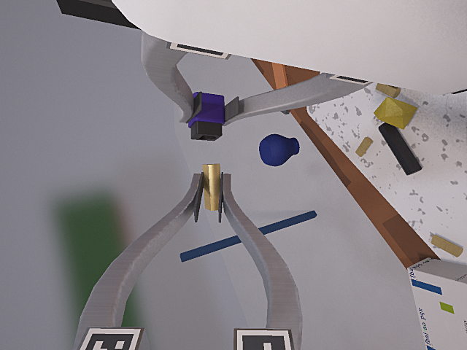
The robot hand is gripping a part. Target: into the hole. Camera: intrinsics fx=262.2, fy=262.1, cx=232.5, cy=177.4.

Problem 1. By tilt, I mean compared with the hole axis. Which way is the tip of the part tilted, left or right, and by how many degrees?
Left, 3 degrees
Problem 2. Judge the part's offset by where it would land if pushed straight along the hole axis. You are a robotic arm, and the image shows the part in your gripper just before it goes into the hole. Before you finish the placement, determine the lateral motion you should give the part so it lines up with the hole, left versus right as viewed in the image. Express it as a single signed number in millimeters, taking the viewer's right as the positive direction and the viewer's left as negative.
-2 mm
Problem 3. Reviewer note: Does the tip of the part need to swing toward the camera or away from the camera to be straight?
The tip needs to swing 9° away from the camera.
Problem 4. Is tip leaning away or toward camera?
toward
